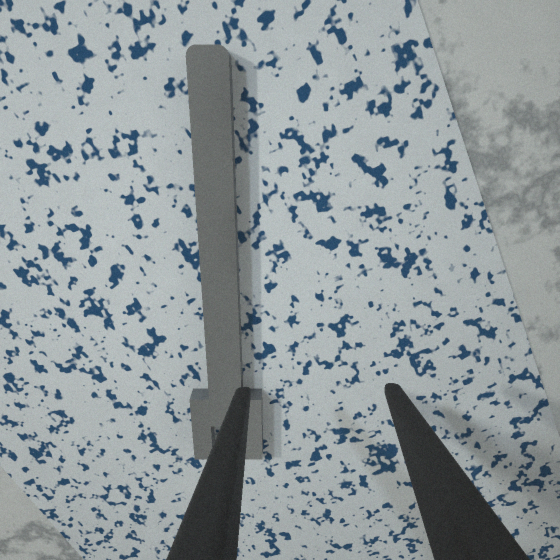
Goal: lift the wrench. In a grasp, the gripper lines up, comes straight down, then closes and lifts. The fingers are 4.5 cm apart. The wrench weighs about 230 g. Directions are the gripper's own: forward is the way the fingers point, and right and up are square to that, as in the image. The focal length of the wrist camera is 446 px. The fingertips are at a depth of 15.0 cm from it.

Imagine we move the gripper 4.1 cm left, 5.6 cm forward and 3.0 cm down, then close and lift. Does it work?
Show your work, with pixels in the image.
Open fingertips: (176, 378) and (270, 376)
Their height above the table: 0.4 cm
Way in: clear.
The fingers overlap it by 0.6 cm from their tips.
Width at the pads: 1.5 cm
Once gripped, the pads press on it head-on.
Weight: about 230 g
Center of mass: (221, 301), 4.0 cm horizontally from the middle of where it's gripped
The pads can hold that.
Answer: Yes
